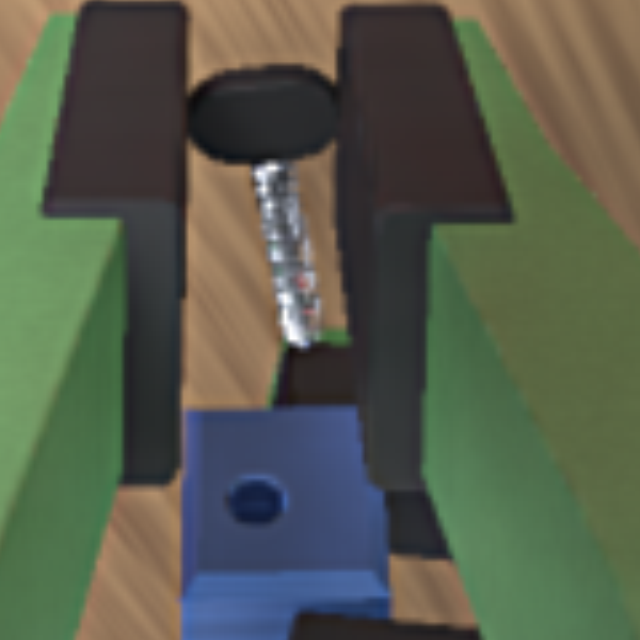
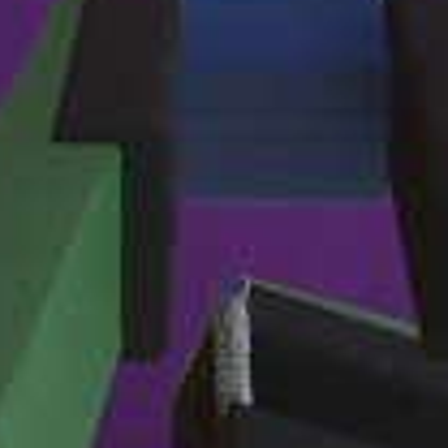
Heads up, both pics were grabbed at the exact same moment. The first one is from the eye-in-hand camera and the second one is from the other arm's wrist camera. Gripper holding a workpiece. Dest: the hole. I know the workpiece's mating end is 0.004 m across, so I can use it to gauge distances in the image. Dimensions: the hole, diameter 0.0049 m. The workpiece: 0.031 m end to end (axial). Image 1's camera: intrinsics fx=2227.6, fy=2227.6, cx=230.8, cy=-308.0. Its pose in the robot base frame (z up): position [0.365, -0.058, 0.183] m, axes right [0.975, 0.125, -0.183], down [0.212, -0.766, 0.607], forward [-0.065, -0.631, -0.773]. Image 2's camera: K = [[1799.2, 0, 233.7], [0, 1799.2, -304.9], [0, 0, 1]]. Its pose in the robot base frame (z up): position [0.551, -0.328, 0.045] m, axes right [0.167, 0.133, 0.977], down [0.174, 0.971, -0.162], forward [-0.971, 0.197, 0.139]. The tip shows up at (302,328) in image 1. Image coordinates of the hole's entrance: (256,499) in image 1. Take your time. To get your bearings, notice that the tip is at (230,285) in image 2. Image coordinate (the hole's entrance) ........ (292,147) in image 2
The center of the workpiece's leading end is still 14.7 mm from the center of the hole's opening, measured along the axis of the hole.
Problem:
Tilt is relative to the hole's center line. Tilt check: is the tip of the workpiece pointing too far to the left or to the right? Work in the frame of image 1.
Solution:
right
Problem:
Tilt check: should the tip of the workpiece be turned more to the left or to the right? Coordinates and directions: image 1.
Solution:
left
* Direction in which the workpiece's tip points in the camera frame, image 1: [0.14, 0.83, 0.54]
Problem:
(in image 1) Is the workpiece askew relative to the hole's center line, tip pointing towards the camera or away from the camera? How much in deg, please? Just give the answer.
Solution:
1° away
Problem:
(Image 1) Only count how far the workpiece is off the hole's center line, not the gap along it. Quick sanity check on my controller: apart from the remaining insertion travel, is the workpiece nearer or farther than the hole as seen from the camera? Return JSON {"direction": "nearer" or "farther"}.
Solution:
{"direction": "farther"}
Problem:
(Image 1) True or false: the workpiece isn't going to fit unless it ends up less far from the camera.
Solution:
True
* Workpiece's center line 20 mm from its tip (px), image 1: (273,169)
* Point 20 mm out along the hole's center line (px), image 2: (290,298)
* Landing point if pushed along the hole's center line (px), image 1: (304,438)
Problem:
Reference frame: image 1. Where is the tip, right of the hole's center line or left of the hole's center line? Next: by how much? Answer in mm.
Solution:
4.6 mm right
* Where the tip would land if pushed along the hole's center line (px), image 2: (230,172)
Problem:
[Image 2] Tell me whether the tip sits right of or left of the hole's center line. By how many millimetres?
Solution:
6.7 mm left
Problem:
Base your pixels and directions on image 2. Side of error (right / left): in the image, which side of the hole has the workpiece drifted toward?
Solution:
Left
